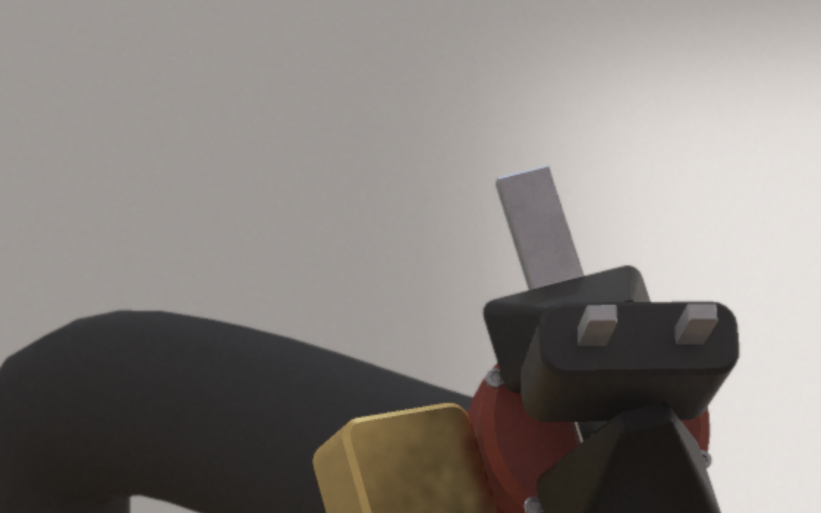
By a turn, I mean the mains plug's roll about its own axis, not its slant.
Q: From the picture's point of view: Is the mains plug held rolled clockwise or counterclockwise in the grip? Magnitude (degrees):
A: 14° clockwise
